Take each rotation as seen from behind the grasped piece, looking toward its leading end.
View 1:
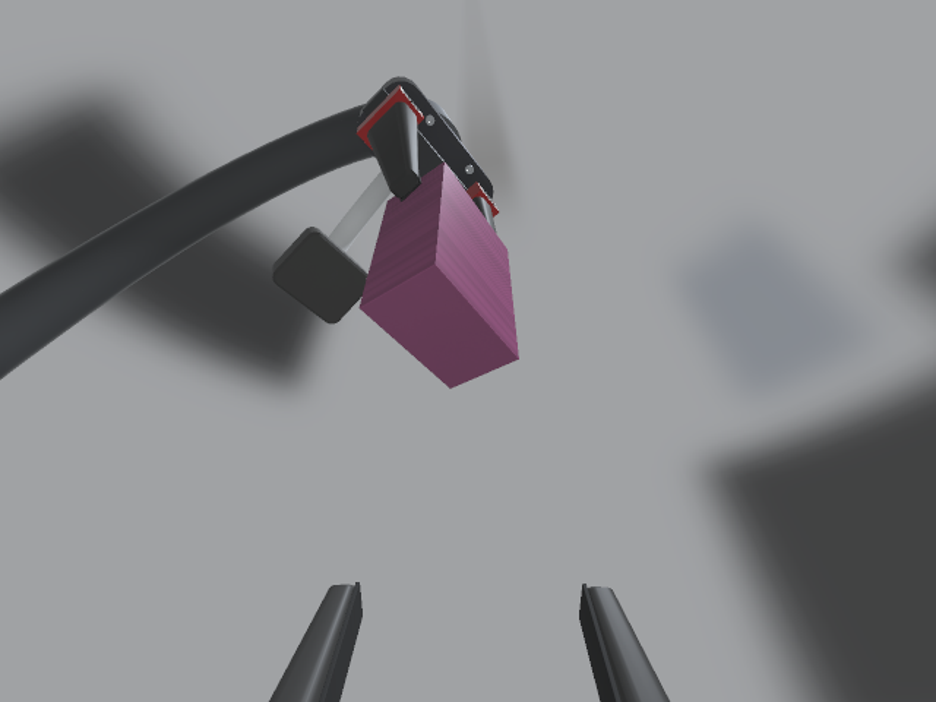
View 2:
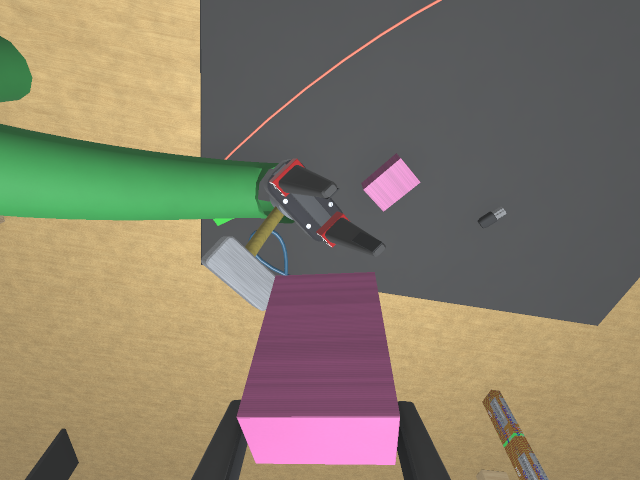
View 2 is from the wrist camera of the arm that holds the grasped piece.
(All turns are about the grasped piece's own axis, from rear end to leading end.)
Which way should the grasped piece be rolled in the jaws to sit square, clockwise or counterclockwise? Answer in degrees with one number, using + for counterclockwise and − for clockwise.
-4.8
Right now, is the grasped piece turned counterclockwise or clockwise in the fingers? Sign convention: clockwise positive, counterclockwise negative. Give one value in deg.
-4.8
